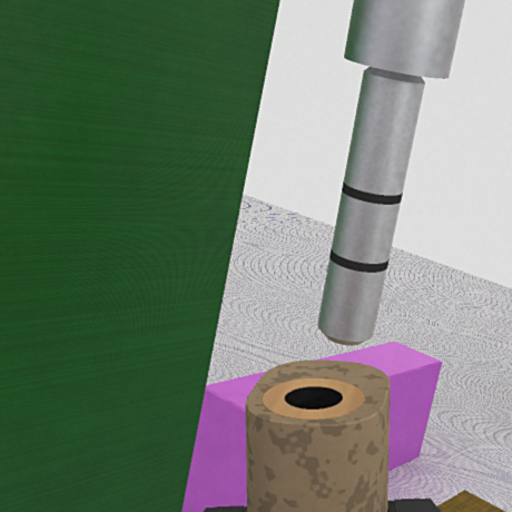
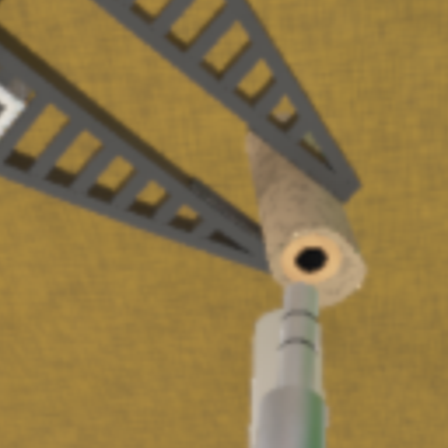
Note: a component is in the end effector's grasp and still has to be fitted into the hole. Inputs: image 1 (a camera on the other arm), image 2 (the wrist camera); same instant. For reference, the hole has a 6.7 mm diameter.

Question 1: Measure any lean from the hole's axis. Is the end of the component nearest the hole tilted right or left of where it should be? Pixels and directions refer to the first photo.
left
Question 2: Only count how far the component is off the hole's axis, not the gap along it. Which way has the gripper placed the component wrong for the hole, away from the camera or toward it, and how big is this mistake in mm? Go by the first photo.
Toward the camera, 1 mm.
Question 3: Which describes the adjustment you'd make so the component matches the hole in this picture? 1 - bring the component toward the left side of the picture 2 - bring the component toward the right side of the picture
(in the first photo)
1
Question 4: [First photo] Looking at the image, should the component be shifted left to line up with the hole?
Yes
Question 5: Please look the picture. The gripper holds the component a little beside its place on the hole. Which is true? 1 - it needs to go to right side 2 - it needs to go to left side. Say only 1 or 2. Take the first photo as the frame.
2
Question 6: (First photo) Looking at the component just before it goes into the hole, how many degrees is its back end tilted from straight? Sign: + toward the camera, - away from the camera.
+6°
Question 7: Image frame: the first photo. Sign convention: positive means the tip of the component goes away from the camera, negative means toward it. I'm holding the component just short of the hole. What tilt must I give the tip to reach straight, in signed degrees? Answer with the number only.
-6
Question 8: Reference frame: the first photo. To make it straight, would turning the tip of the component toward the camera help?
Yes
